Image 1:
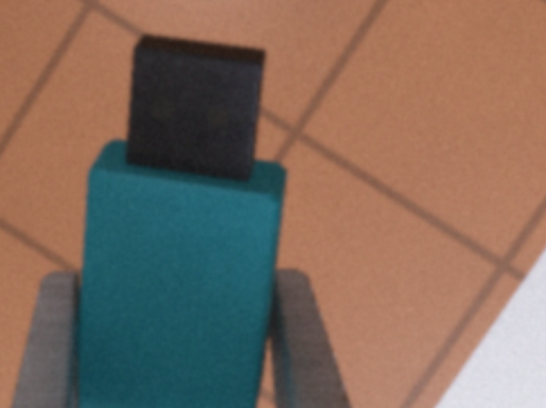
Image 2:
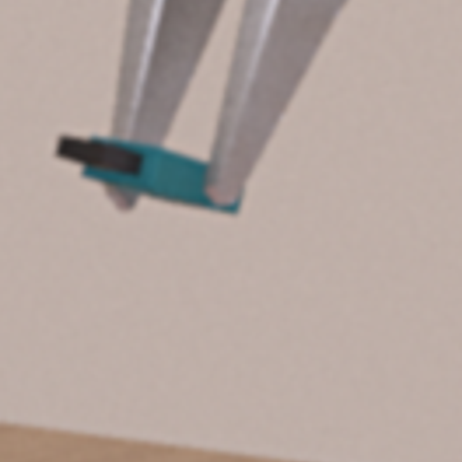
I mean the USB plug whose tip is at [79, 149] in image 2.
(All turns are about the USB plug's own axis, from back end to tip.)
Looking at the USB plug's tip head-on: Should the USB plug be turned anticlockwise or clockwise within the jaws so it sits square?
anticlockwise
